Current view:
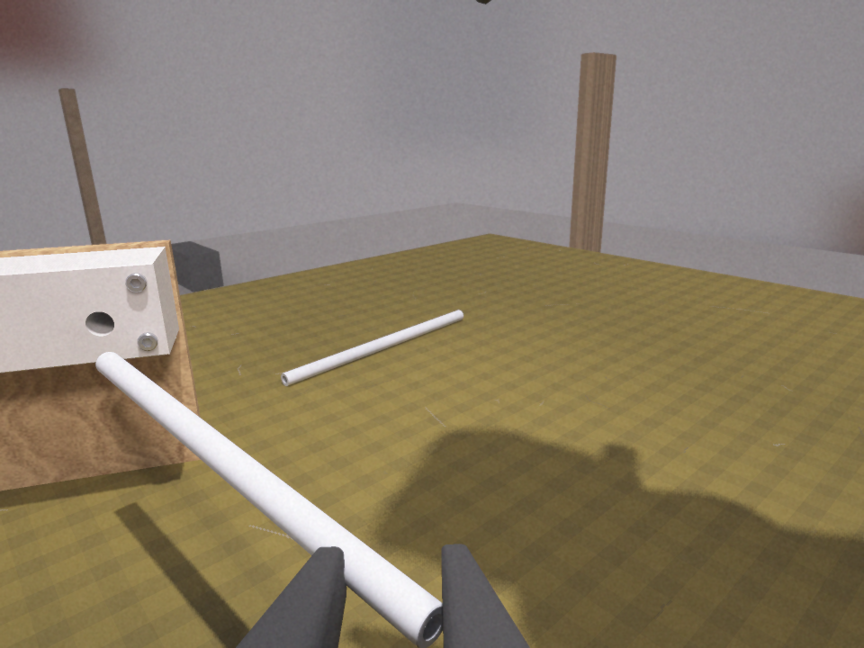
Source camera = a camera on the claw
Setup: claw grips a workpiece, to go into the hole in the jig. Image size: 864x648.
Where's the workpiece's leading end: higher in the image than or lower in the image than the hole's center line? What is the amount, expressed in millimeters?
Lower, 8.6 mm

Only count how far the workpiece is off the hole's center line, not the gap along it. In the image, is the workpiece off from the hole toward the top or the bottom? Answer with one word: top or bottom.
bottom

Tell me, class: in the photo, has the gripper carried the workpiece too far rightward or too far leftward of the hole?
It has carried it too far rightward.

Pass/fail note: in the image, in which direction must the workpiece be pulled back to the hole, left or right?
Left
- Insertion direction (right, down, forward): [-0.27, -0.32, 0.91]
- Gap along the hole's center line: 12.2 mm
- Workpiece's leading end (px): (108, 363)
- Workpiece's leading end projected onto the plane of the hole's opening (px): (117, 348)
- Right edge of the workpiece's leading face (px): (120, 359)
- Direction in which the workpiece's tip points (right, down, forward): [-0.72, -0.24, 0.65]
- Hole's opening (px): (100, 323)

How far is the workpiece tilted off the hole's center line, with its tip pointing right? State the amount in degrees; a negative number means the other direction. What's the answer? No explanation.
-30
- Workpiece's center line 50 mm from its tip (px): (181, 422)
